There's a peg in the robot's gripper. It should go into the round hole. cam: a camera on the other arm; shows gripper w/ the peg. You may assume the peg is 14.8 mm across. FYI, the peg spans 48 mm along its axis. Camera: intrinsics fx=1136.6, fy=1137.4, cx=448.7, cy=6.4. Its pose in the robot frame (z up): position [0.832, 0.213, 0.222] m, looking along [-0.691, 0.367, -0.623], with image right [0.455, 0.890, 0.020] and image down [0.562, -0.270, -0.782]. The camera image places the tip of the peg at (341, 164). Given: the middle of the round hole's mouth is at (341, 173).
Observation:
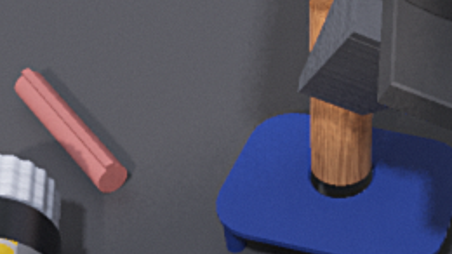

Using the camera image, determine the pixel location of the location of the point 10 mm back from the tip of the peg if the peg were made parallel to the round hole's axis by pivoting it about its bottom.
(339, 135)
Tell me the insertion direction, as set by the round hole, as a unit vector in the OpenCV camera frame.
[-0.02, 0.78, 0.62]
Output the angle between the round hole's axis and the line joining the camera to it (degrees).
43.2°
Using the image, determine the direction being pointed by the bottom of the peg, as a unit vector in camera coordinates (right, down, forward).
[-0.06, 0.82, 0.56]
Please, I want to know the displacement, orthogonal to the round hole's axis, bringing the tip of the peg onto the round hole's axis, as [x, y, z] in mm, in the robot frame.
[-0.1, 0.1, 0.0]
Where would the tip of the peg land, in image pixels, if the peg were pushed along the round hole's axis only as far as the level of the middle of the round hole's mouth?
(341, 173)
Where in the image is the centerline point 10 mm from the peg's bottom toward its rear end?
(341, 133)
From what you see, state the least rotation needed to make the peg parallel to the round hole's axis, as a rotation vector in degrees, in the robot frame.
[4, 3, 0]
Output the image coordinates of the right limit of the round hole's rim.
(372, 171)
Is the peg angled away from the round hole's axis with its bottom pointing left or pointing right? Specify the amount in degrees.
left, 2.9°
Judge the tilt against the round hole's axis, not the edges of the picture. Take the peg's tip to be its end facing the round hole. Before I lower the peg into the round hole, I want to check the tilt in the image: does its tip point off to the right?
No
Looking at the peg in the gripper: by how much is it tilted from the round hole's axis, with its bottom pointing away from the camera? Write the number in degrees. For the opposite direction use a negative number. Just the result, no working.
-3.9
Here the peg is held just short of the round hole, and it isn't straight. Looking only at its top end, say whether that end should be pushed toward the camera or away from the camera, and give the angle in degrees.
Toward the camera, 3.9°
